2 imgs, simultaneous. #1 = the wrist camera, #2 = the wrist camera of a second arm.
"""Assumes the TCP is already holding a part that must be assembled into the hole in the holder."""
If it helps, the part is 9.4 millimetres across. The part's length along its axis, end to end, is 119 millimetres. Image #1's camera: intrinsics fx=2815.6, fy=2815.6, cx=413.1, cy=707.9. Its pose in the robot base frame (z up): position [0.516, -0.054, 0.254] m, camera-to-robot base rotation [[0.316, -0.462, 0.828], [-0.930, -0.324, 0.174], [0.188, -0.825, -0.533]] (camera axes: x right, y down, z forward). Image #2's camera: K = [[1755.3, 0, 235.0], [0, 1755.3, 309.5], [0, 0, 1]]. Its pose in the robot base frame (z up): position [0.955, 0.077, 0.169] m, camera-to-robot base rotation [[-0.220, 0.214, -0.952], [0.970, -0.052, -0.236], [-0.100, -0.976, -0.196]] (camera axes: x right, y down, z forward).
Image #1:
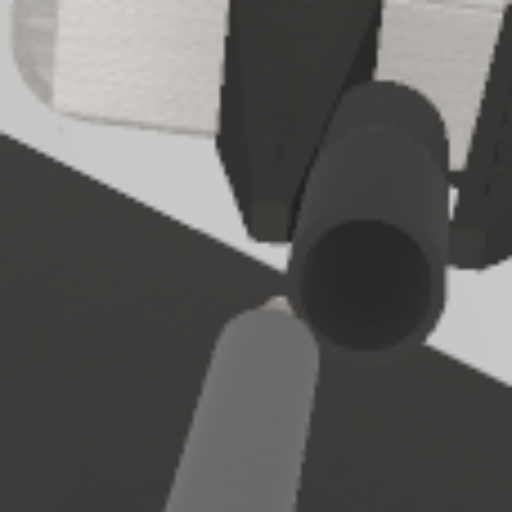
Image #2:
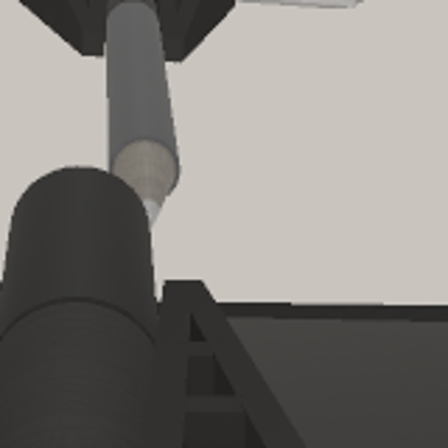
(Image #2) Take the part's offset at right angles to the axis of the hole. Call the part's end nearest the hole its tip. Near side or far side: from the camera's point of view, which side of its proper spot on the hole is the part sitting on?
Far side
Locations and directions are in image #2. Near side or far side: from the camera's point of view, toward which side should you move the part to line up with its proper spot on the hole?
Near side
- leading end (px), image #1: (280, 300)
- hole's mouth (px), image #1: (366, 285)
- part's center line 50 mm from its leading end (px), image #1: (246, 446)
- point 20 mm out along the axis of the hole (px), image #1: (359, 335)
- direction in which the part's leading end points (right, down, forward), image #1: [0.01, -0.37, 0.93]
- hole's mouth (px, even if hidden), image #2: (80, 233)
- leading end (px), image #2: (149, 225)
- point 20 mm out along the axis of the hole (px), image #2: (81, 180)
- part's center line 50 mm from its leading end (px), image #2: (139, 113)
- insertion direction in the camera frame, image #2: [0.07, 0.37, -0.93]
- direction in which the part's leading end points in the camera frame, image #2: [0.07, 0.37, -0.93]
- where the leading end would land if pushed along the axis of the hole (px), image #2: (150, 240)
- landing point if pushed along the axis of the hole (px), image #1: (283, 287)
